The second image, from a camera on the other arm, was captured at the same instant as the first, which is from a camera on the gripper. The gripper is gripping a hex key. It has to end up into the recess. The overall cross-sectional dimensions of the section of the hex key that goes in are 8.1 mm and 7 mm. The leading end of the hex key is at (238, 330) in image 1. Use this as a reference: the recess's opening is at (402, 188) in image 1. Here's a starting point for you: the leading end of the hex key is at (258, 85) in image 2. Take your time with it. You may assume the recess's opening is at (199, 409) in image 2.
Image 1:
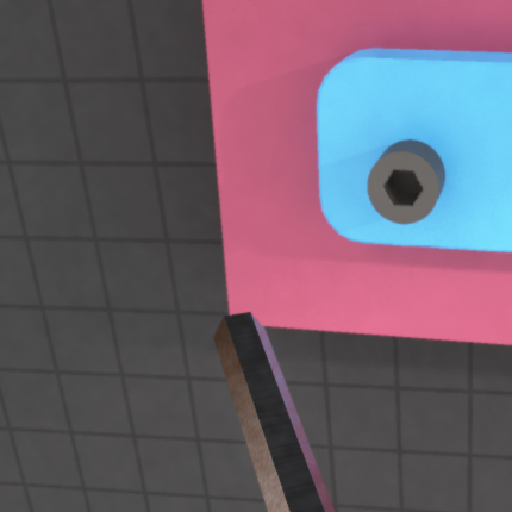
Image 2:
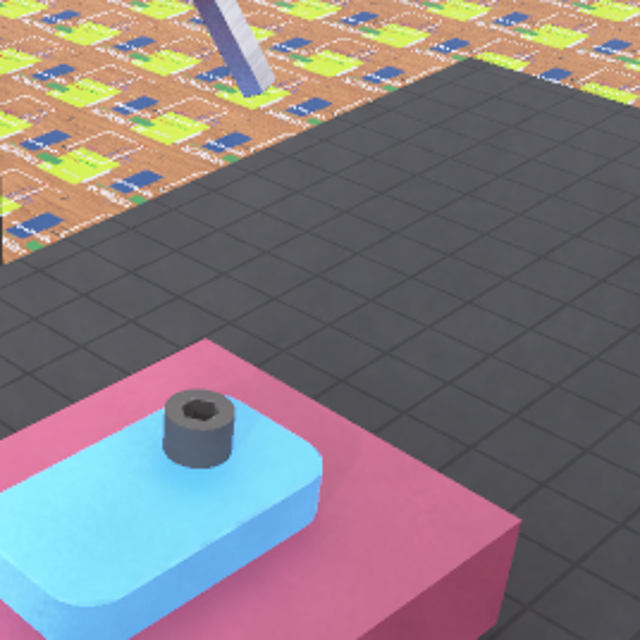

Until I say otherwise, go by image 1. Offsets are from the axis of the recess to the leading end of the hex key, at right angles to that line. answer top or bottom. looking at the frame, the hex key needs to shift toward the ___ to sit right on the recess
top

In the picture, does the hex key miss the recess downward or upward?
It misses downward in the picture.

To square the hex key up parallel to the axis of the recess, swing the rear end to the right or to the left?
Left

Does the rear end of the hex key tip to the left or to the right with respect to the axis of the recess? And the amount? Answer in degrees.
27° right

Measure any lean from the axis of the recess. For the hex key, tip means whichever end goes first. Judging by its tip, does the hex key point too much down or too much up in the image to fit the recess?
up

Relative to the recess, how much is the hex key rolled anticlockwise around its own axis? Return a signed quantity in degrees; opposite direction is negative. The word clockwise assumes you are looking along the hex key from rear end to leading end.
0

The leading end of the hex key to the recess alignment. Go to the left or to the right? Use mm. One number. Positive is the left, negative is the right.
-14
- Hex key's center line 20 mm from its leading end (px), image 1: (266, 410)
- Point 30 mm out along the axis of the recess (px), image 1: (376, 232)
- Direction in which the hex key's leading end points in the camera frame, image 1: [-0.31, -0.65, 0.70]
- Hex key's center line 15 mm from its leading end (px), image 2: (227, 26)
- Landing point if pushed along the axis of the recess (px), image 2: (233, 378)
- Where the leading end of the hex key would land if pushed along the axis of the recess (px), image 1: (338, 200)

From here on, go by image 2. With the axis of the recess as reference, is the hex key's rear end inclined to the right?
No
